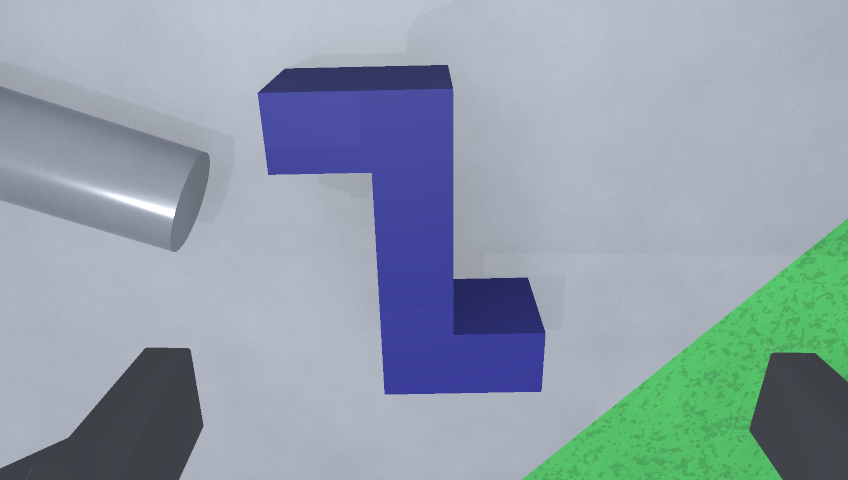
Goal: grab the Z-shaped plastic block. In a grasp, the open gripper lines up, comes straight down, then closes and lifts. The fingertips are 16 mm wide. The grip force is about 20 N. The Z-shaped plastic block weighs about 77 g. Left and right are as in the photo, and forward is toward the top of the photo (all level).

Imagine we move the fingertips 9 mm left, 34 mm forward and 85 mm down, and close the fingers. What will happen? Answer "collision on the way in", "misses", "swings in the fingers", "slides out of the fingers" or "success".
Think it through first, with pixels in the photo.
Open fingertips: (247, 77) and (597, 81)
Their height above the table: 10 mm
Way in: clear.
The fingers overlap it by 22 mm from their tips.
Width at the pads: 45 mm
Once gripped, the pads press on it head-on.
Weight: about 77 g
Center of mass: (415, 233), 42 mm horizontally from the middle of where it's gripped
The pads can hold that.
Answer: success

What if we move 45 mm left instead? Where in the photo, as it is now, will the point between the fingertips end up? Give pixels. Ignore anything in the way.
(201, 392)
